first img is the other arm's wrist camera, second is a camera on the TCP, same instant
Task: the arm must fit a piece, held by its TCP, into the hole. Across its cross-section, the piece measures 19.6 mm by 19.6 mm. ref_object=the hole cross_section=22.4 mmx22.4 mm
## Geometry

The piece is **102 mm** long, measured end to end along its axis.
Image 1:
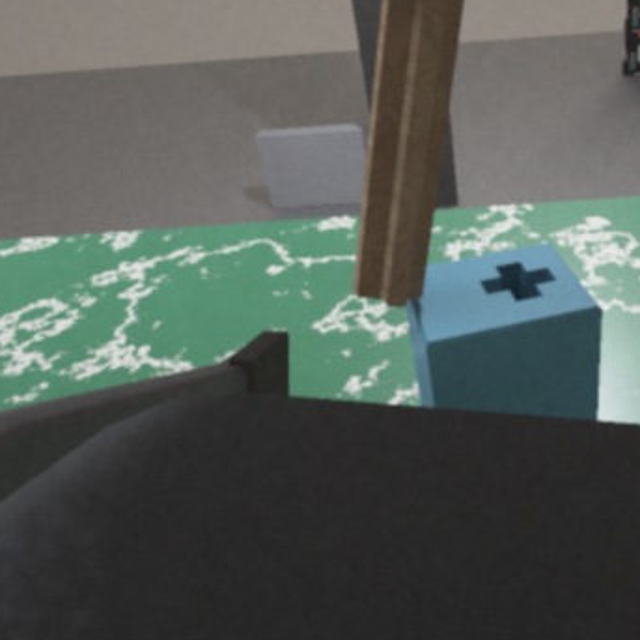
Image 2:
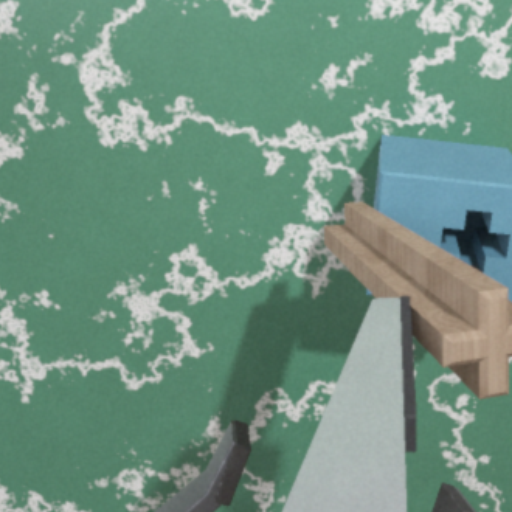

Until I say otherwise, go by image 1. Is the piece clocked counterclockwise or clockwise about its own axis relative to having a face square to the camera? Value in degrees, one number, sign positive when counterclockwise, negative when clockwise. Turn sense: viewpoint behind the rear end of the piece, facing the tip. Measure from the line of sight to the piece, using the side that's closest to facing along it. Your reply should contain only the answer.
17

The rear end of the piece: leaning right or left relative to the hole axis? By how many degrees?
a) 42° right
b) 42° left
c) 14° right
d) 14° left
c

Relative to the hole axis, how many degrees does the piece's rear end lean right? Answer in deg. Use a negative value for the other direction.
14

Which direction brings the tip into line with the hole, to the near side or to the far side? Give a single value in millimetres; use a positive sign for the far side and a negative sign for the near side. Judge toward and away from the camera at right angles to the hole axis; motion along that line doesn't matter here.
6.5

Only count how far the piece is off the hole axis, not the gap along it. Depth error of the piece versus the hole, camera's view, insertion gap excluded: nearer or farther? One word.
nearer

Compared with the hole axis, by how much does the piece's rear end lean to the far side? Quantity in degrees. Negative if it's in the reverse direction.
13

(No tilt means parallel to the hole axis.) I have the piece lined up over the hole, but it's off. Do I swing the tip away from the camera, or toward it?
Away from the camera.

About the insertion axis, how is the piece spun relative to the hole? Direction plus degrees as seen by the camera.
CCW 6°
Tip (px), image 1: (387, 297)
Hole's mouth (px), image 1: (518, 280)
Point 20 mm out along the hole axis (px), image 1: (515, 221)
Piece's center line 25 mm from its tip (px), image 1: (397, 214)
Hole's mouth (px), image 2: (474, 243)
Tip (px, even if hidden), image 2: (353, 231)
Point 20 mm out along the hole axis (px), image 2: (483, 267)
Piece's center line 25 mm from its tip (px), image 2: (374, 249)
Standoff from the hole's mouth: 2.9 mm
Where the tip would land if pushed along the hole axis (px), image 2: (353, 228)
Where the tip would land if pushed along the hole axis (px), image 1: (388, 305)
